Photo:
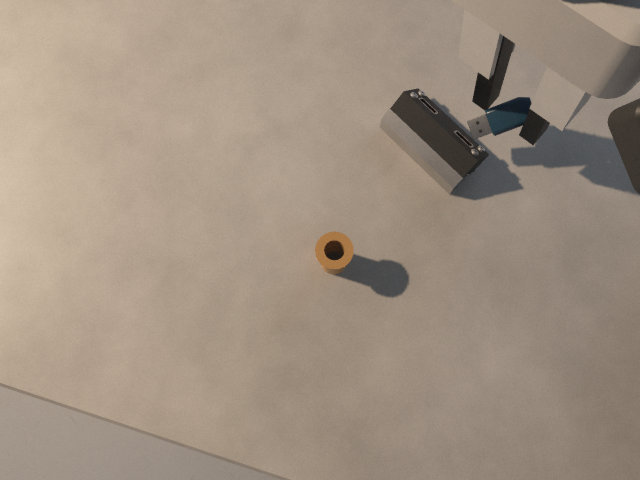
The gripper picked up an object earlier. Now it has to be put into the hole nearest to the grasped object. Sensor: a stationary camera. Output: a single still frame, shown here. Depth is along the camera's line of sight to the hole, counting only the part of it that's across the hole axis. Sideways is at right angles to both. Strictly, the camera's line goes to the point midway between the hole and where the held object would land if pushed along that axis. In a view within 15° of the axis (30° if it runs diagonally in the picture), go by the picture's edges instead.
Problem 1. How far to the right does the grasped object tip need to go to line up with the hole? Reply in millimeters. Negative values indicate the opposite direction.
+0.4
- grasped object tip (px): (470, 130)
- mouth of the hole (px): (463, 138)
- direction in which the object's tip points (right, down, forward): [-0.89, 0.31, 0.35]
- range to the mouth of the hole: 41.6 cm
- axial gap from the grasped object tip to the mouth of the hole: 7.7 mm
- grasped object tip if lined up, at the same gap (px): (471, 129)
